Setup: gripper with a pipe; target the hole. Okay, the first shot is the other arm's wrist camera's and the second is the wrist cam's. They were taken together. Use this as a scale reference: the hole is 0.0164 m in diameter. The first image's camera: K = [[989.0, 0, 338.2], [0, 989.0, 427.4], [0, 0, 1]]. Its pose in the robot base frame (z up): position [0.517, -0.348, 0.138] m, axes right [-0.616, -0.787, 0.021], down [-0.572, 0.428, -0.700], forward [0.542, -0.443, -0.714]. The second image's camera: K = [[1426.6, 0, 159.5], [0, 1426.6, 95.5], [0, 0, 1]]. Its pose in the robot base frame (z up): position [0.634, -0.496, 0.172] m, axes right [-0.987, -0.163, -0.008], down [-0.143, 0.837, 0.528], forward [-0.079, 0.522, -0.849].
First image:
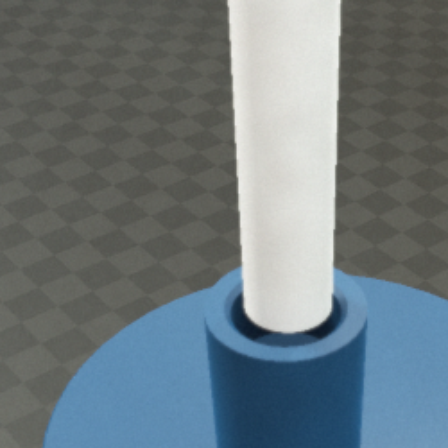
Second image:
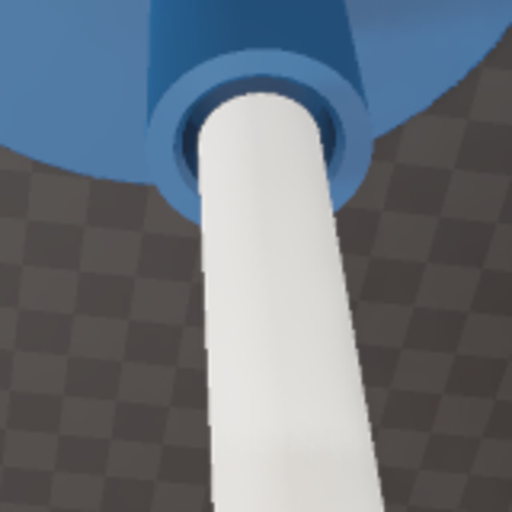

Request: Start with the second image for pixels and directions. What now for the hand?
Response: It's lined up and straight, so push it straight in.
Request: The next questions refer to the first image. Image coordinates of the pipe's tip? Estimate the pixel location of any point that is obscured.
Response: (288, 304)
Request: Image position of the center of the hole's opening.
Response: (286, 306)
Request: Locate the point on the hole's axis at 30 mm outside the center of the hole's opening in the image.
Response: (282, 118)
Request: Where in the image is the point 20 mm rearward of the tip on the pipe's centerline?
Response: (286, 185)
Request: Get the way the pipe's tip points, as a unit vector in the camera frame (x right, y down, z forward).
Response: [-0.03, 0.70, 0.72]
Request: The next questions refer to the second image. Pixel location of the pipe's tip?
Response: (259, 144)
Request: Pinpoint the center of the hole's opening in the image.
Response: (259, 147)
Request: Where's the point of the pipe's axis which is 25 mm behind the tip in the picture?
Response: (275, 298)
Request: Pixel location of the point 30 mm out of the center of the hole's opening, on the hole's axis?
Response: (276, 337)
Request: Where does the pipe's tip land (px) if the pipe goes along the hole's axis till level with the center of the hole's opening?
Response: (259, 143)
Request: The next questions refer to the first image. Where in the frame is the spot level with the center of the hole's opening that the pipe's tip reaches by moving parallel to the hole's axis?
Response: (288, 305)
